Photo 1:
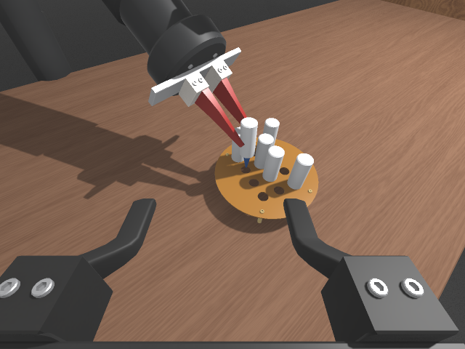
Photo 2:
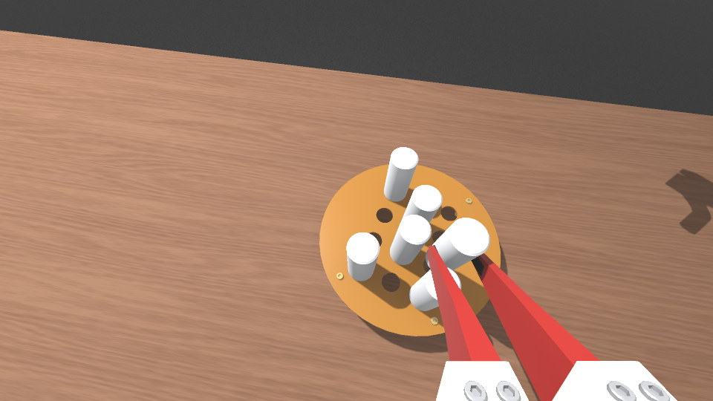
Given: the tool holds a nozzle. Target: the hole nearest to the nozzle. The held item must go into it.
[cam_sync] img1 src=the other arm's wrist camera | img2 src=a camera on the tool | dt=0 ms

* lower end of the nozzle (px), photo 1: (246, 166)
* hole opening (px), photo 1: (245, 169)
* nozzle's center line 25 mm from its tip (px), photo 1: (247, 152)
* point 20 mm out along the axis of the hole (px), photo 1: (247, 158)
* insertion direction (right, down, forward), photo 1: [-0.03, 0.62, 0.79]
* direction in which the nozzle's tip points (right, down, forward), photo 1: [0.00, 0.64, 0.77]
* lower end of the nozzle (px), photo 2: (429, 267)
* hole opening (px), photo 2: (432, 265)
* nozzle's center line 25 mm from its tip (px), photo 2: (440, 258)
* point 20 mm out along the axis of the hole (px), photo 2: (441, 257)
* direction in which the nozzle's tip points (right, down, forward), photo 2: [0.00, 0.43, 0.90]
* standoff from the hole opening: 1.7 mm
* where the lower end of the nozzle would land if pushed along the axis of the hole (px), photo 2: (429, 268)
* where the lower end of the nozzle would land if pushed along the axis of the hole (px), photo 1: (246, 167)
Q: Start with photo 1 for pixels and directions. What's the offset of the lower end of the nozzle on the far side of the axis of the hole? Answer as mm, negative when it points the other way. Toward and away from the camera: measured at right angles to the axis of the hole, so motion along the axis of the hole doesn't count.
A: +2.9
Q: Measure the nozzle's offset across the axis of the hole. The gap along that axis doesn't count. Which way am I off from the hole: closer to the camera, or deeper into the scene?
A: Deeper into the scene.
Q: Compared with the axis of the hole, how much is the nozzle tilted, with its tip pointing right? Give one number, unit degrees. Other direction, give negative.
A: +2.0
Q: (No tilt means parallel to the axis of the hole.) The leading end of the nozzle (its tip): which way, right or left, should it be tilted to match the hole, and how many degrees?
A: Left, 2.0°
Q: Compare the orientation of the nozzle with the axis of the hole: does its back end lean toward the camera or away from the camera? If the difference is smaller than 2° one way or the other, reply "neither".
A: neither
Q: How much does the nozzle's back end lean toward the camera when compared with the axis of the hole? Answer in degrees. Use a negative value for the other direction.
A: -1.5
